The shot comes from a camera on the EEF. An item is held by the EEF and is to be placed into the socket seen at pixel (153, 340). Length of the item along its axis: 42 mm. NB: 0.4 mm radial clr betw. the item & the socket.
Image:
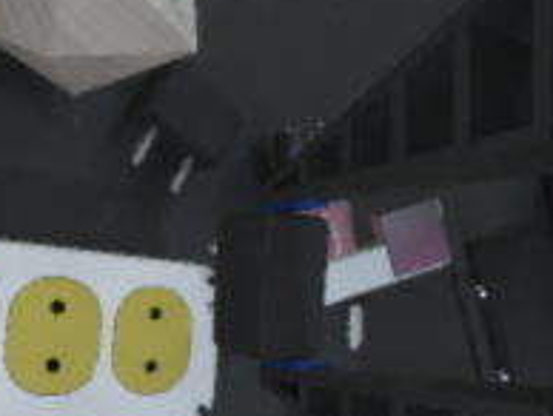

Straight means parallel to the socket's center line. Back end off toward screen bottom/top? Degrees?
Toward screen bottom, 4°

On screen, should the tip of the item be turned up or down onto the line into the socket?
down

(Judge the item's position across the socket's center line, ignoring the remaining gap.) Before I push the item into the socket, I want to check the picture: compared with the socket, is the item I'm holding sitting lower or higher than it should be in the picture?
higher

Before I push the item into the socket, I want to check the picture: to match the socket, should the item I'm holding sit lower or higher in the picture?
lower
